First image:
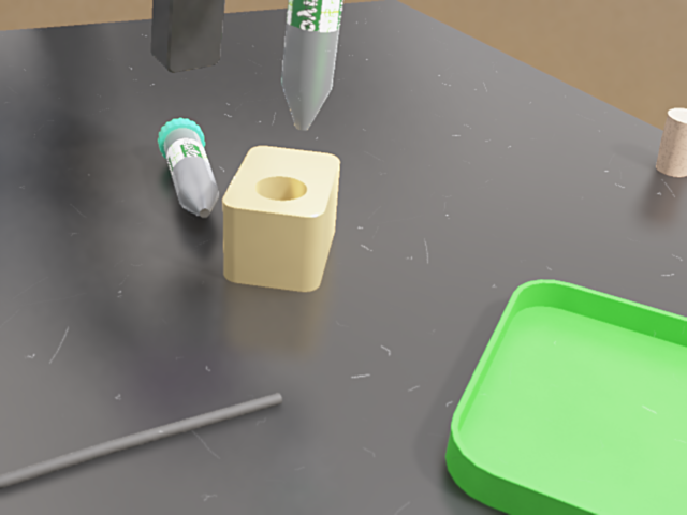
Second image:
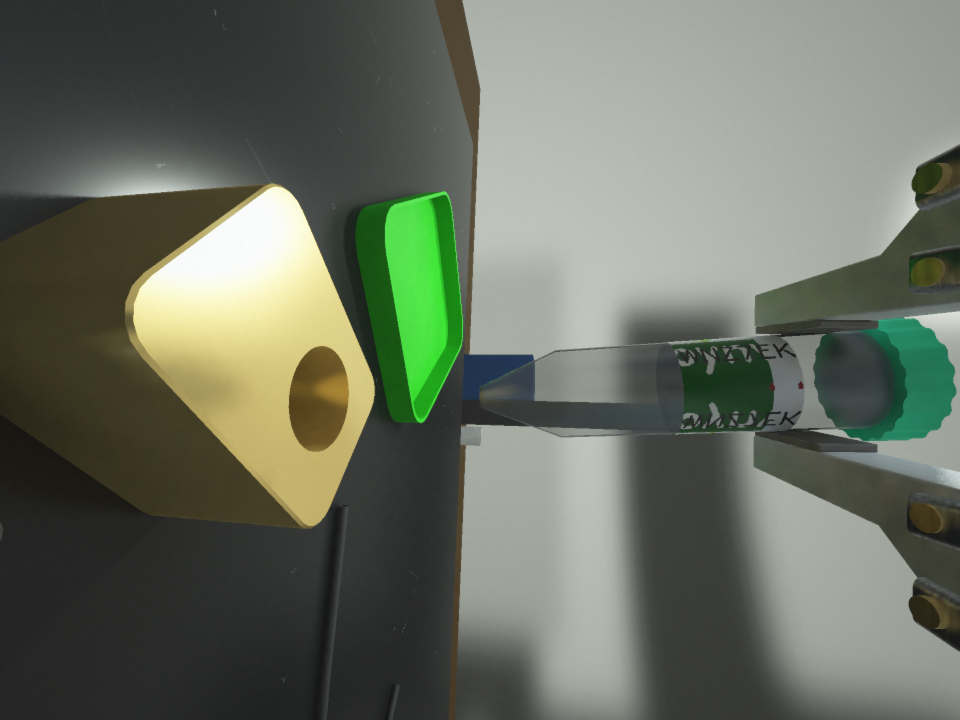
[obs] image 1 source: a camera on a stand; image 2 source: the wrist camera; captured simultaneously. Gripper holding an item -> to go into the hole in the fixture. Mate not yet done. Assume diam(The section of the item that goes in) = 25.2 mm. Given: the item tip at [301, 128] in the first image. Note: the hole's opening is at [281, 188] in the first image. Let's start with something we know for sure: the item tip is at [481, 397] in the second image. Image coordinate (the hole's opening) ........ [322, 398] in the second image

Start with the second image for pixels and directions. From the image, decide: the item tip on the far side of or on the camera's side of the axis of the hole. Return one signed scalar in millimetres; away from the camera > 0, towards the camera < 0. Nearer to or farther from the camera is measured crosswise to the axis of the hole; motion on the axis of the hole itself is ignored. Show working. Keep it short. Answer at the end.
The second image: leading end at [481, 397], hole at [322, 398]
The first image: leading end at [301, 128], hole at [281, 188]
Let g be the gap along the axis, d the offset away from the second image's camera, and s the offset downward in the second image
s ≈ -1.4 mm
In the second image it looks 44.1 mm out along the axis: 0.85 g + 0.52 d = 44.1
In the first image it looks 30.9 mm out along the axis: 0.88 g - 0.4 d - 0.24 s = 30.9
Solving: g = 42.0 mm, d = 16.1 mm
So: 16.1
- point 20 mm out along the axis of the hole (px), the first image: [282, 155]
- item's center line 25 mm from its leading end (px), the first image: [307, 80]
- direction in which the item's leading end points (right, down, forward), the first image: [-0.13, 0.86, 0.50]
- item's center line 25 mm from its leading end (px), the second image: [566, 393]
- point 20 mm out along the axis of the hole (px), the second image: [390, 400]
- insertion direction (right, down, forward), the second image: [-0.98, -0.01, 0.17]
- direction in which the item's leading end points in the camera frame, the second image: [-0.98, 0.06, 0.17]
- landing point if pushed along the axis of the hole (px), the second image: [351, 394]
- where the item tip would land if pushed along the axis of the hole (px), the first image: [298, 200]
